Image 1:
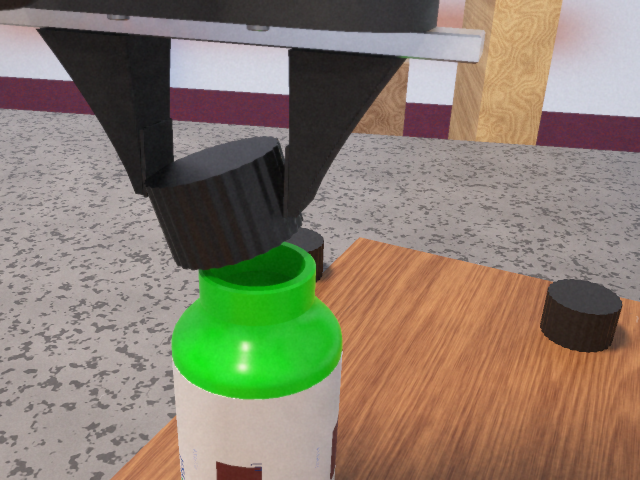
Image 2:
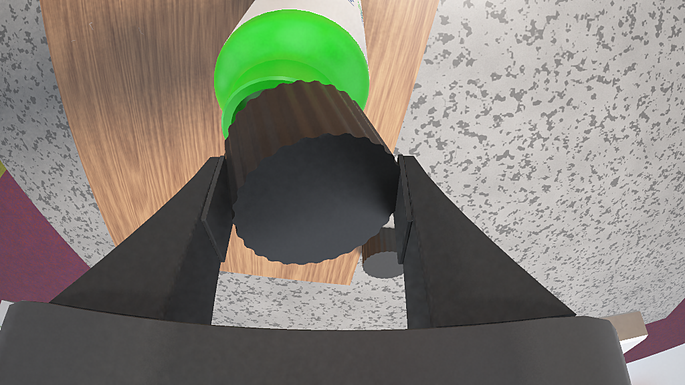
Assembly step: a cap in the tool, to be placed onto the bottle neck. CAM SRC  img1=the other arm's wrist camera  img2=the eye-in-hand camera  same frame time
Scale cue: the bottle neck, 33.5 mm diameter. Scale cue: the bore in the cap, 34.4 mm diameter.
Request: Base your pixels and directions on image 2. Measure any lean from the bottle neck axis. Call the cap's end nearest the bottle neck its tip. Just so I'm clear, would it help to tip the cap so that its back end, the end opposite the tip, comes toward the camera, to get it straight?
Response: No
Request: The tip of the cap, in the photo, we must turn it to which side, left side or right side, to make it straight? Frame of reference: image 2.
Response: right
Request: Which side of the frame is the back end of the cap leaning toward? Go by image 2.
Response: Right
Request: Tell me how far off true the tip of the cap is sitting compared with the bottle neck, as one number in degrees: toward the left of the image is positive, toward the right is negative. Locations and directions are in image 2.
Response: 17°
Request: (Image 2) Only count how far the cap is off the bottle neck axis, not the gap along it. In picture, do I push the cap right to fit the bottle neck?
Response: No
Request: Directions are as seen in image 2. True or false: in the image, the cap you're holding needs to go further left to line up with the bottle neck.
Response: True
